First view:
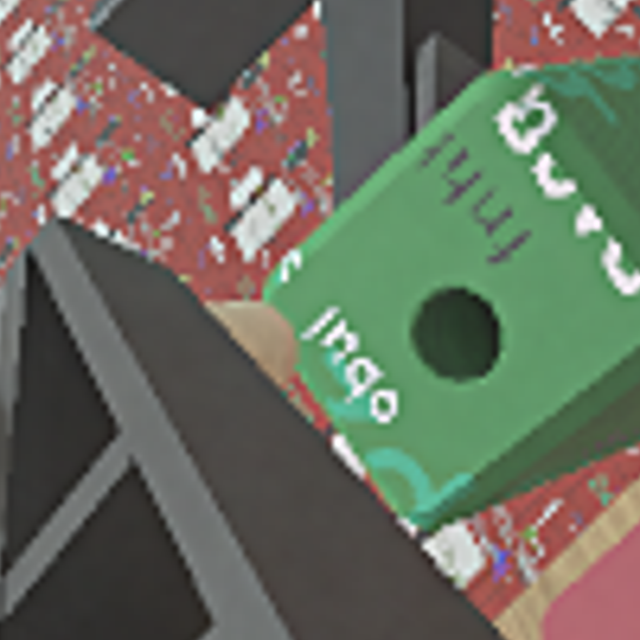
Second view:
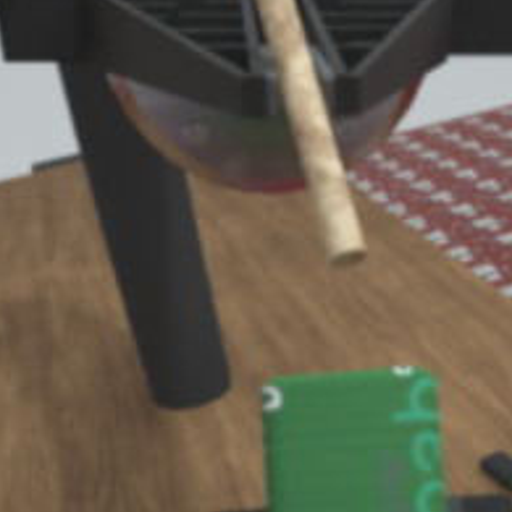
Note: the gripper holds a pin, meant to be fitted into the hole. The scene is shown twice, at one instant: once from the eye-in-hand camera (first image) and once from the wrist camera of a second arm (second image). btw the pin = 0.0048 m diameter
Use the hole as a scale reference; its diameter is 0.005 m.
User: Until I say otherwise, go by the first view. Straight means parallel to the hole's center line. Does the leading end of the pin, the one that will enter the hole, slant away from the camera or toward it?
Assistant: away
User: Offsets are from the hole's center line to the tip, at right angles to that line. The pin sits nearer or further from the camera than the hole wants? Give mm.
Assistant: Further, 1.3 mm.
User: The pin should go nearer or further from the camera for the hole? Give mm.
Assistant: Nearer, 1.3 mm.
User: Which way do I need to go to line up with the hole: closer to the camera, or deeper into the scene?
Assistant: Closer to the camera.
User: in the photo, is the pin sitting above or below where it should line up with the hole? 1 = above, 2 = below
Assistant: 1
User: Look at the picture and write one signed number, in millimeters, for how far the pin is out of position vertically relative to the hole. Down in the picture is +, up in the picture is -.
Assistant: -2.1 mm
